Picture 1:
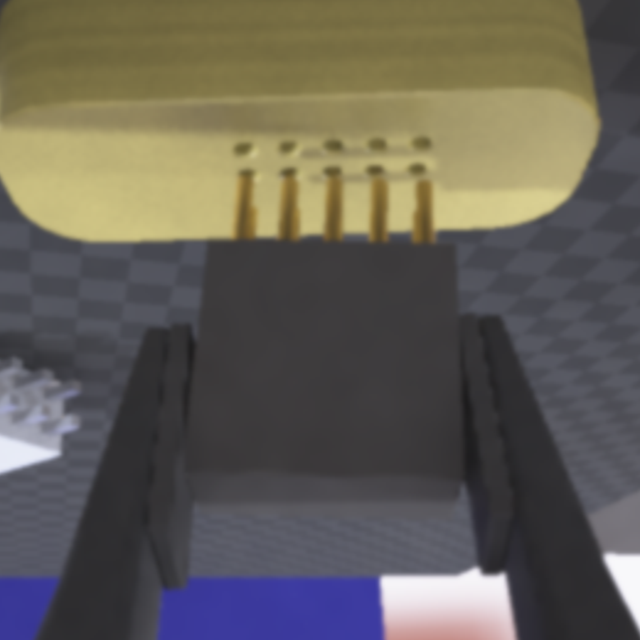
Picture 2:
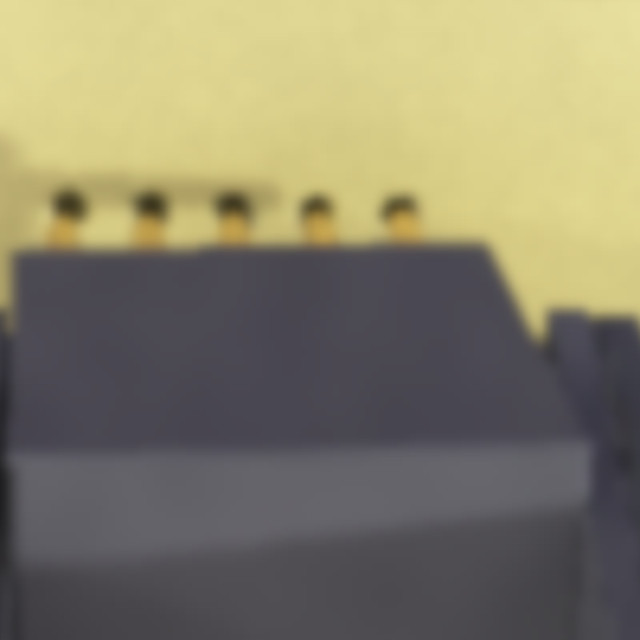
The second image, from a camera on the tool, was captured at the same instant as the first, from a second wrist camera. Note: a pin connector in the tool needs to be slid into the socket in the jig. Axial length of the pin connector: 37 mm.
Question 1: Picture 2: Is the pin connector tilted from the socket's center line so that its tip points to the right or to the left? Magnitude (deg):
4 degrees left
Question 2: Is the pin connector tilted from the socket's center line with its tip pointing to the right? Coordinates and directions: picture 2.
No
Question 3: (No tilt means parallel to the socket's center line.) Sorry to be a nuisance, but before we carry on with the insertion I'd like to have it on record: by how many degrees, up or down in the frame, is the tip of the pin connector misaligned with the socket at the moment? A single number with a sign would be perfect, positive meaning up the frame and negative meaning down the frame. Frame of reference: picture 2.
+7°
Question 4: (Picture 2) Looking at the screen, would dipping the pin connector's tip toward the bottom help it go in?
Yes
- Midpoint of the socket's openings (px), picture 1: (332, 160)
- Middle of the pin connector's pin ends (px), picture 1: (335, 198)
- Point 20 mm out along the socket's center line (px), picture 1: (341, 313)
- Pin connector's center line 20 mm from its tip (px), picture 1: (329, 345)
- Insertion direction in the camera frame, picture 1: [-0.05, -0.94, 0.34]
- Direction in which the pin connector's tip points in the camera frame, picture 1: [0.02, -0.89, 0.45]
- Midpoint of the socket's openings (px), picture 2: (233, 252)
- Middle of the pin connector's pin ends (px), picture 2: (233, 271)
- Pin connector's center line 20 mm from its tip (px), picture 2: (264, 406)
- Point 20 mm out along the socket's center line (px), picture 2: (234, 337)
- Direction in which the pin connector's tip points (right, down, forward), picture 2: [-0.07, -0.37, 0.93]
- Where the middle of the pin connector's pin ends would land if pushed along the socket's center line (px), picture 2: (232, 251)
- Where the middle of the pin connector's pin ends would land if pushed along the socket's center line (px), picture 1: (332, 161)
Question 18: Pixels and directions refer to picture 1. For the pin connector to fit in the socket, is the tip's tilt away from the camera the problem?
Yes
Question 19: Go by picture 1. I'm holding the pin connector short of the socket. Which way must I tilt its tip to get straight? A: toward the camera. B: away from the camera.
A
